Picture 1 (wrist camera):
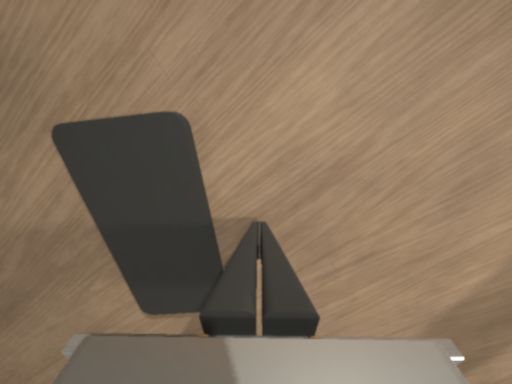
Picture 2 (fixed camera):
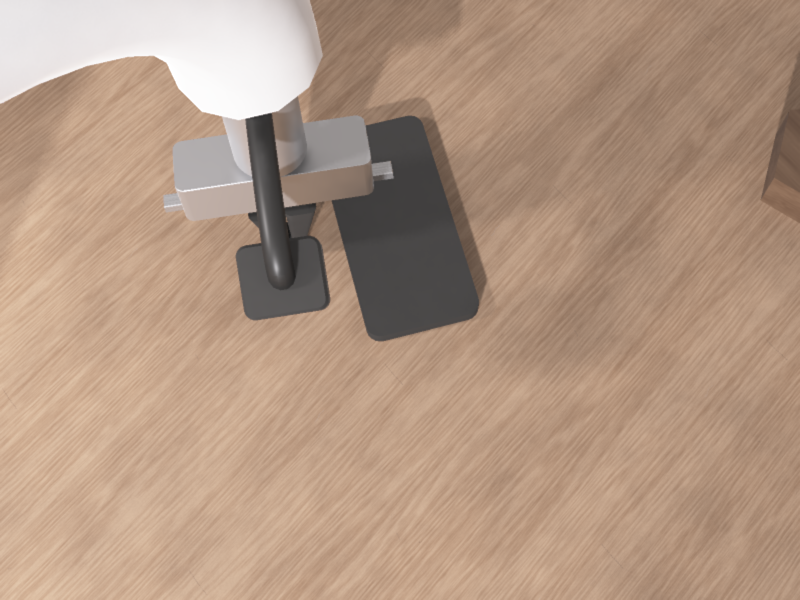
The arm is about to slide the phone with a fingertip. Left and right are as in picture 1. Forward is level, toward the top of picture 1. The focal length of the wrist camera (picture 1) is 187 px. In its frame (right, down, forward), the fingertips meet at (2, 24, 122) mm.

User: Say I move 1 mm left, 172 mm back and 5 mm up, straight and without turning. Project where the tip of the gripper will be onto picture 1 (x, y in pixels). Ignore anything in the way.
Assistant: (256, 376)

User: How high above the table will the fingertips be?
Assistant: 10 mm

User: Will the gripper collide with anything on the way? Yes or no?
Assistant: No
